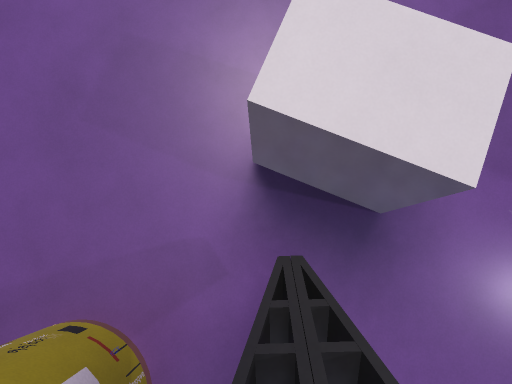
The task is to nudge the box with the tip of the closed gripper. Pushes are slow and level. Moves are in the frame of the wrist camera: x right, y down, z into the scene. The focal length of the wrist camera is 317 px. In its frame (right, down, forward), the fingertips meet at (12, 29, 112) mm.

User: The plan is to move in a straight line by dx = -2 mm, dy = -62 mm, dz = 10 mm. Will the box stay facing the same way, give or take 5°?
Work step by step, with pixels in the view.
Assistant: The push goes from (289, 274) to (282, 108).
In the view, it goes mostly up.
The center of mass is at (351, 119).
The push's line passes left of the center of mass.
Pushing up, left of the center of mass, turns it clockwise.
Answer: No.
